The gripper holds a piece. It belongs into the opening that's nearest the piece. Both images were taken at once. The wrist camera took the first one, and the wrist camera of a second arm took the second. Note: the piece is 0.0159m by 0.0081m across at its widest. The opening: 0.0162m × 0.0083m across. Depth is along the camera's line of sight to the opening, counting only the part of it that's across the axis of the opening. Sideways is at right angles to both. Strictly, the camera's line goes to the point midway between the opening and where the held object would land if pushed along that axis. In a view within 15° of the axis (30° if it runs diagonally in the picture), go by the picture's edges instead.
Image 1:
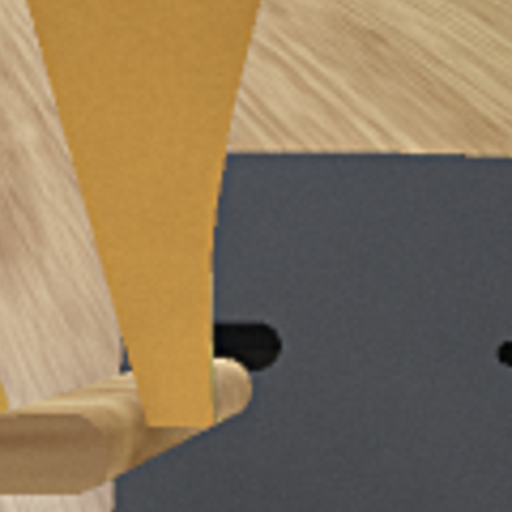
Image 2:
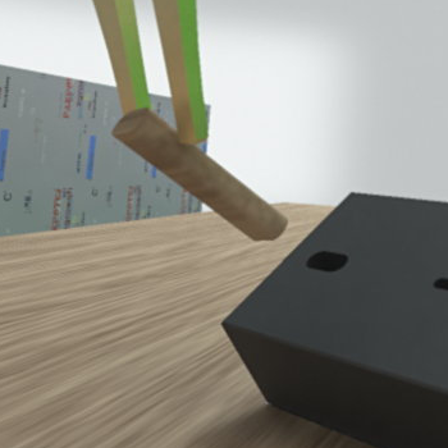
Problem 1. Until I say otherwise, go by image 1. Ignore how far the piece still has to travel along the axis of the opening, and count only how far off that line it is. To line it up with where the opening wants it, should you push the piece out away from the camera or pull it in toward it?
Push out
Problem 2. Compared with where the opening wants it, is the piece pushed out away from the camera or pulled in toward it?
Pulled in
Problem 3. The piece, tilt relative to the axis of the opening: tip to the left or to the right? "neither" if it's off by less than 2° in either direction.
right
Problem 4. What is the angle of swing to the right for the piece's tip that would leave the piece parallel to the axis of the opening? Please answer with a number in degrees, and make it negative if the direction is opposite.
-18
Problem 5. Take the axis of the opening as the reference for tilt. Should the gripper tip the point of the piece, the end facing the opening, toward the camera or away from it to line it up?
Toward the camera
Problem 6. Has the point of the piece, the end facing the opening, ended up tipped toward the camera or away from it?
Away from it
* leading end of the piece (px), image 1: (196, 388)
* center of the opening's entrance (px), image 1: (231, 346)
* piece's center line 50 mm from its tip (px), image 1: (42, 451)
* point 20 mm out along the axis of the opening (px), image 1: (213, 311)
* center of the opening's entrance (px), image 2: (326, 261)
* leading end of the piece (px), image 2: (269, 228)
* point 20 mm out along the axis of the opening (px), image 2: (302, 211)
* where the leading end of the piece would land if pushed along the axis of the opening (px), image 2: (299, 287)
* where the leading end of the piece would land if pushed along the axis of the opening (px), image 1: (220, 419)
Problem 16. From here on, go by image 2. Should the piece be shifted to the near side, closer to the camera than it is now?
No
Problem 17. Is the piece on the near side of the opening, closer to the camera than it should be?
Yes
